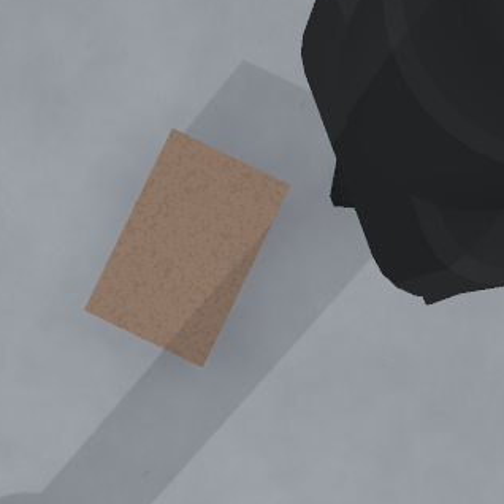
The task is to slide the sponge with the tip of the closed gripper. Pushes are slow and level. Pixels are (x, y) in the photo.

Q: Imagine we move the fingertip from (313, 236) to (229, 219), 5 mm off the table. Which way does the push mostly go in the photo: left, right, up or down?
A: left

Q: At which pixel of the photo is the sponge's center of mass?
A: (187, 251)

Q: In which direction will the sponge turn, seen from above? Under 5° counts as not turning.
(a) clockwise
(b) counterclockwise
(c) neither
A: b
